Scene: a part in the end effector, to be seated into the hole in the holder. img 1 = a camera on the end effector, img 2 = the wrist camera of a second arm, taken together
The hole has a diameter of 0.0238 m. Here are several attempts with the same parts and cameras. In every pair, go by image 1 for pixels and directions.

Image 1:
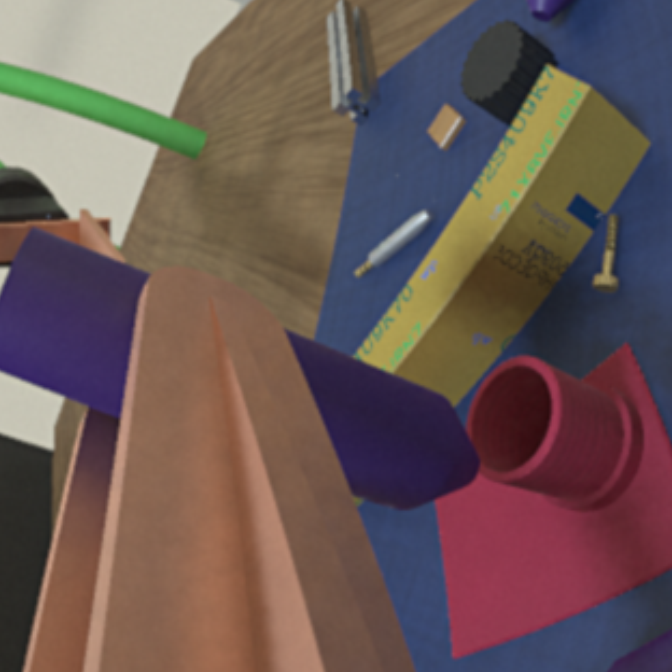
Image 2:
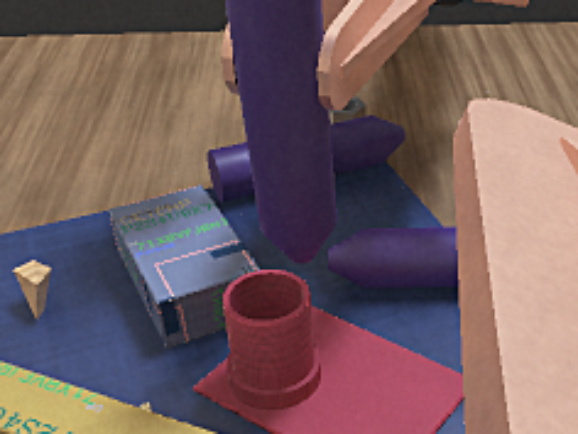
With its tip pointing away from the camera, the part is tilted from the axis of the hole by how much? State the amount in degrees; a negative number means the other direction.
-4

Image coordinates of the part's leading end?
[466, 468]

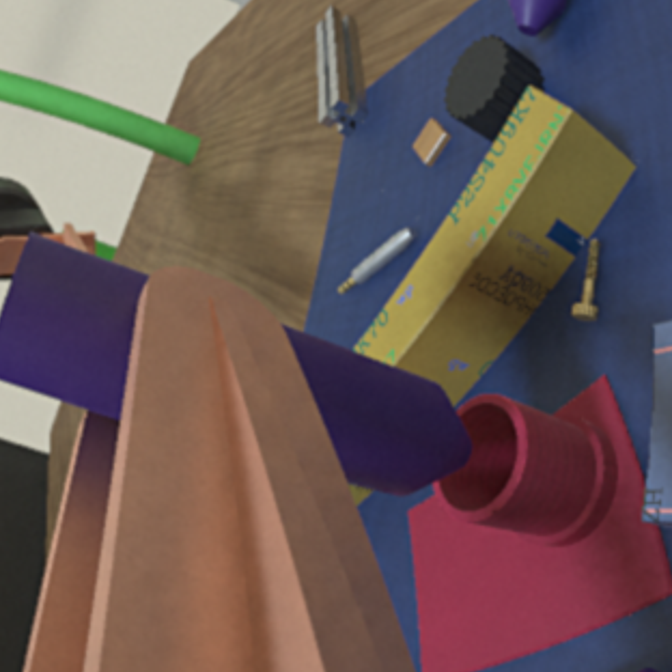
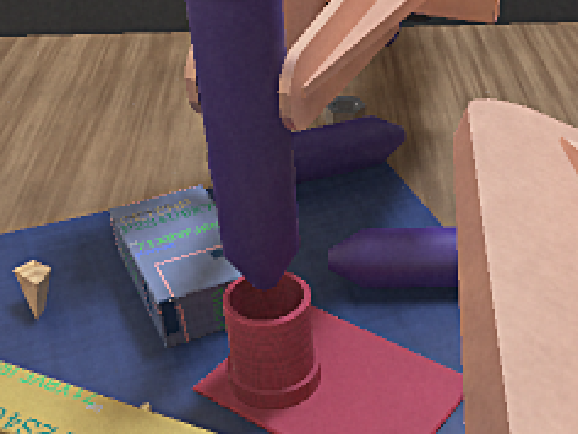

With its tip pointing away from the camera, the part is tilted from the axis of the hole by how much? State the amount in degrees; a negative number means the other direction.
0

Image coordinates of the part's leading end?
[458, 451]
